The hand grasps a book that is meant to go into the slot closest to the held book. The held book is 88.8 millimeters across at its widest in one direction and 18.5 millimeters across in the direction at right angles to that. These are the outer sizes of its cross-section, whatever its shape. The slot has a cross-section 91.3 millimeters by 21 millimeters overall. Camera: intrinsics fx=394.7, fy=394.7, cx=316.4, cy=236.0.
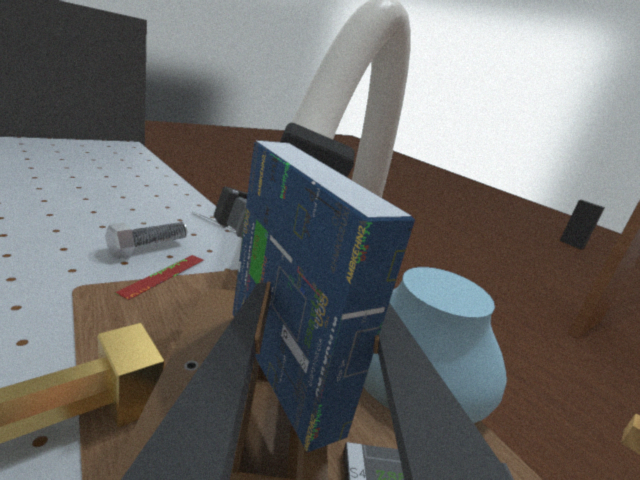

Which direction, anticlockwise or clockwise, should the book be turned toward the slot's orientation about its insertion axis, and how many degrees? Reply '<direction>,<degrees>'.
clockwise,29

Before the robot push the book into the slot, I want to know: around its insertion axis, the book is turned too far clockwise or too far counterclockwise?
Too far counterclockwise

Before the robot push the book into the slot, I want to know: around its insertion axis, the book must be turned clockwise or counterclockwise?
Clockwise

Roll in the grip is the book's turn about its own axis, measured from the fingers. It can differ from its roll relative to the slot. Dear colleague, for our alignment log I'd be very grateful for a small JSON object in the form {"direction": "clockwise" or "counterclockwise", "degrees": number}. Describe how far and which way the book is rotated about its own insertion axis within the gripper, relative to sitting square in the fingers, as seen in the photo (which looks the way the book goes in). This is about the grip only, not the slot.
{"direction": "counterclockwise", "degrees": 29}

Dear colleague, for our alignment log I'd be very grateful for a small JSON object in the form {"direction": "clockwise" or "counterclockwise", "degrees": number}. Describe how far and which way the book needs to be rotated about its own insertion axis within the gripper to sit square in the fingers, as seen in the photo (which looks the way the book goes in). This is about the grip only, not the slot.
{"direction": "clockwise", "degrees": 29}

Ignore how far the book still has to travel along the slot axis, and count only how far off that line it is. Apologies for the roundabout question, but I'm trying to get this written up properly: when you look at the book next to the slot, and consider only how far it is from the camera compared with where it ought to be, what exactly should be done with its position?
Move it closer to the camera

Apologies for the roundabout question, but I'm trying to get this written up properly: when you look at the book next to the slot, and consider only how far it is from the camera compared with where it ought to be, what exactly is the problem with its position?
It's too far from the camera

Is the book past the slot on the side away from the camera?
Yes
